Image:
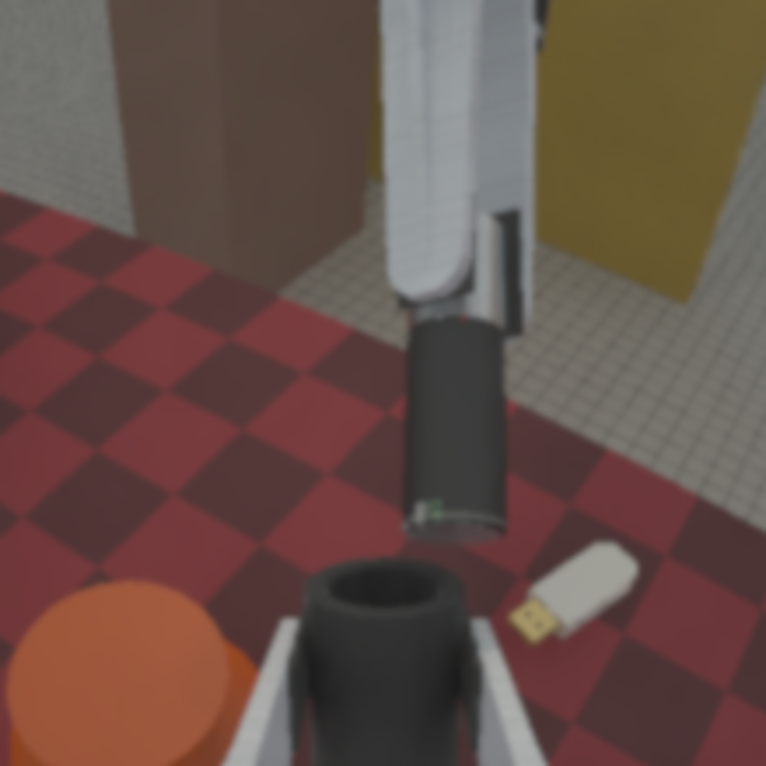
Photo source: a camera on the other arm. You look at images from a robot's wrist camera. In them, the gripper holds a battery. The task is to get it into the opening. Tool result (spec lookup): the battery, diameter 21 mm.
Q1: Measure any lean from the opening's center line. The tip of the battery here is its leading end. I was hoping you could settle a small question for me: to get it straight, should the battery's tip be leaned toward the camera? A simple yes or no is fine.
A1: No
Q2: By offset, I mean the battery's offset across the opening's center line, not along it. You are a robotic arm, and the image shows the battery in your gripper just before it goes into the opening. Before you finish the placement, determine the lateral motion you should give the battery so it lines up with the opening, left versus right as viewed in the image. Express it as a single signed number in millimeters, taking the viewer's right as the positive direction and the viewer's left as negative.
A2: -14 mm
